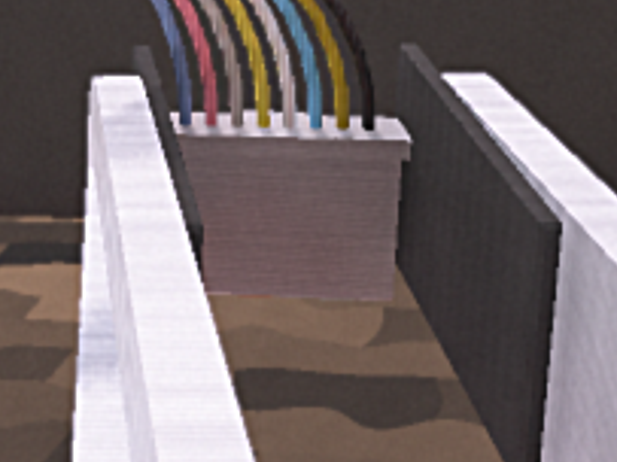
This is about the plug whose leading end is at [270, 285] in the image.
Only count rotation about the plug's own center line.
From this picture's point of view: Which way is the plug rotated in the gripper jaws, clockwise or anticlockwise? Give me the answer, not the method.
Clockwise
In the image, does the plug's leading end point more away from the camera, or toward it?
Away
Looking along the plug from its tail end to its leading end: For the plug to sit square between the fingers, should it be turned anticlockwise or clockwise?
Anticlockwise
